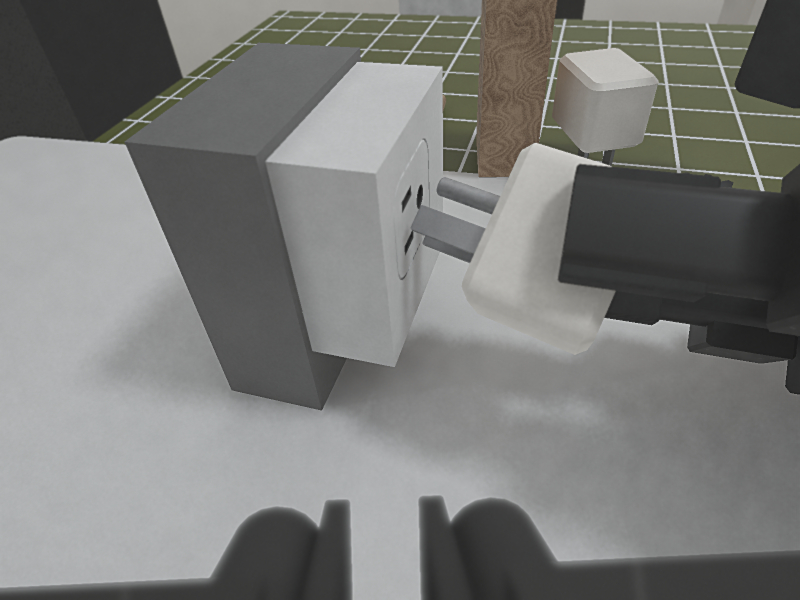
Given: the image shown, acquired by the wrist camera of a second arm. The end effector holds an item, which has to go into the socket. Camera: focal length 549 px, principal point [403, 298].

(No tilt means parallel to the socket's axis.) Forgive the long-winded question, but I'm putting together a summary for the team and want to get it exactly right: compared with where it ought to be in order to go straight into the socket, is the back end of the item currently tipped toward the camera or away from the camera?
Toward
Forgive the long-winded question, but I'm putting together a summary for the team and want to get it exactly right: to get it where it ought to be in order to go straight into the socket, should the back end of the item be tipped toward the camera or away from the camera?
Away
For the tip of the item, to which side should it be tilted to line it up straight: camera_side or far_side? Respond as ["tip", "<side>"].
["tip", "camera_side"]
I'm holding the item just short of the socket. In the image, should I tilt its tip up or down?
Down
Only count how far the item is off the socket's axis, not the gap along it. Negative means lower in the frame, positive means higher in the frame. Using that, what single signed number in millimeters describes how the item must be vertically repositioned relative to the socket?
-1.1 mm
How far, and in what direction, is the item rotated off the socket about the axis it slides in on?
38 degrees counterclockwise
